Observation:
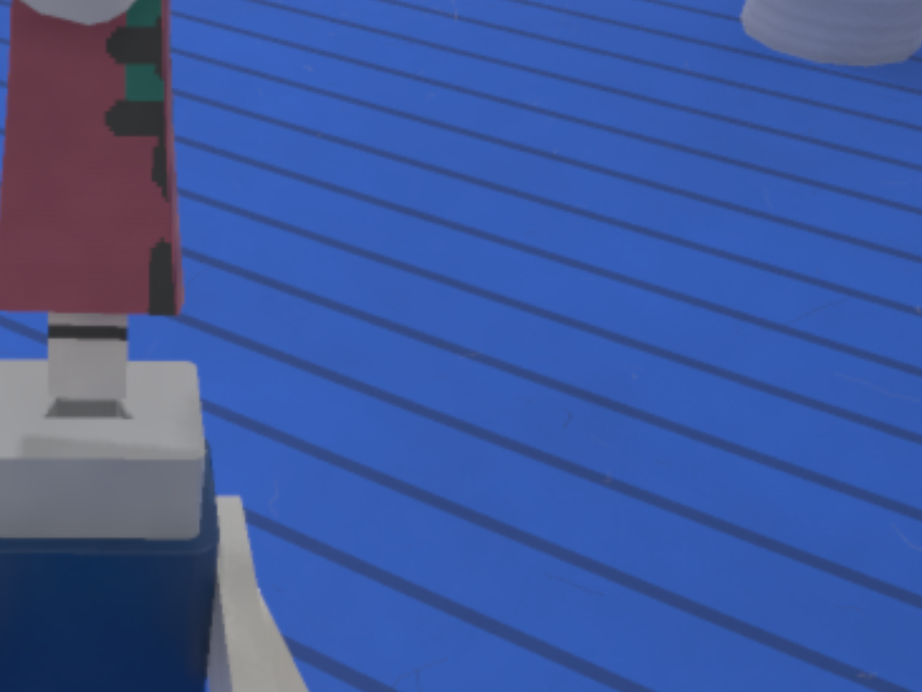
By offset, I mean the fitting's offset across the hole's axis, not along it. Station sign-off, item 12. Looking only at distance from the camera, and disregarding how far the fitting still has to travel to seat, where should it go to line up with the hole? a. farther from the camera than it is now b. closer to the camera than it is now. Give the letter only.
a

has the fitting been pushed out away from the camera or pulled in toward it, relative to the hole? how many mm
pulled in toward the camera, 4.4 mm

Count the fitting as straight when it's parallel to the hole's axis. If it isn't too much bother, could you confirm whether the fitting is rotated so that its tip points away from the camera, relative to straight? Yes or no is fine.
No

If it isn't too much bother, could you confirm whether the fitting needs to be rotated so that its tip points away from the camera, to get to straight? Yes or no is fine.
Yes
